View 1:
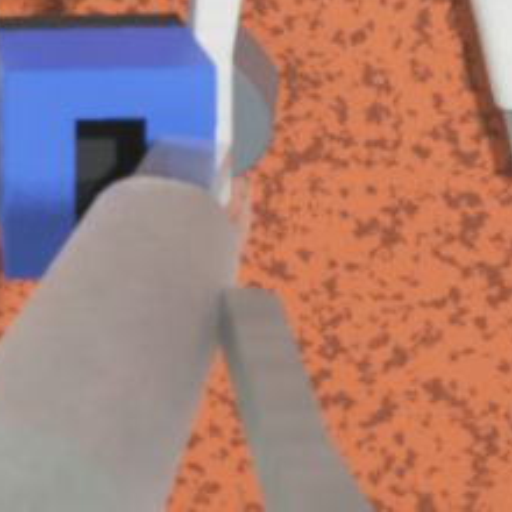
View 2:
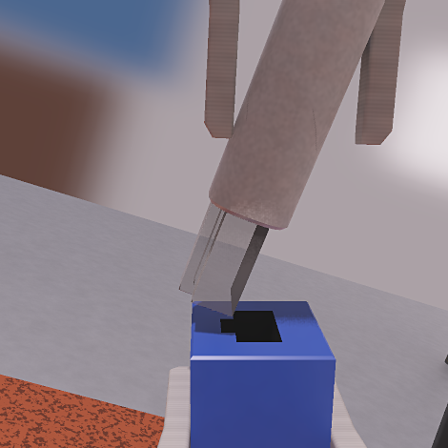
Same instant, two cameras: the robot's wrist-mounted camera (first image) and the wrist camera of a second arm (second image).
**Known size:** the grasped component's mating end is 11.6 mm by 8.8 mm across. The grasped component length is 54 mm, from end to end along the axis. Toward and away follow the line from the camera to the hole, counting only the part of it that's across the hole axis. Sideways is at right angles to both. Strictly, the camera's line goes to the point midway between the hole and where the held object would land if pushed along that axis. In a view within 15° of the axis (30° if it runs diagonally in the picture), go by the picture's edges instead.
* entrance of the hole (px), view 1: (110, 176)
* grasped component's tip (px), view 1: (193, 195)
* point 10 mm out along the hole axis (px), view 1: (124, 215)
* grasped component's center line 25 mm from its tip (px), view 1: (137, 306)
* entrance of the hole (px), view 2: (255, 325)
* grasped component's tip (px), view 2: (211, 296)
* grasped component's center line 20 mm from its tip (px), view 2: (258, 180)
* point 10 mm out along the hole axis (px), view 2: (257, 266)
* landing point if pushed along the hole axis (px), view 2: (211, 324)
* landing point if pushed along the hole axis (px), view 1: (183, 177)
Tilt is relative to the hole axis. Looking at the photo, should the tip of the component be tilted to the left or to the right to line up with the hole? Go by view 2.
To the right.
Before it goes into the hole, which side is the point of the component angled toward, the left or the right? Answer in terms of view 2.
It's angled toward the left.
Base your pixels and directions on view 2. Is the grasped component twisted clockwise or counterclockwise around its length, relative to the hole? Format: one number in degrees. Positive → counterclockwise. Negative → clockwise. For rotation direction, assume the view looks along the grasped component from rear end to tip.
-2
